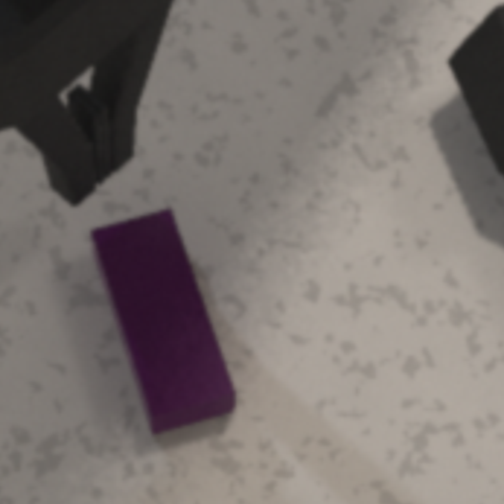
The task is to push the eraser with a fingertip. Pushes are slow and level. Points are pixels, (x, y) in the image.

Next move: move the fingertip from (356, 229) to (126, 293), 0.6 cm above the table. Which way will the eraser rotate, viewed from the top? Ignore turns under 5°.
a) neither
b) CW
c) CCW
c
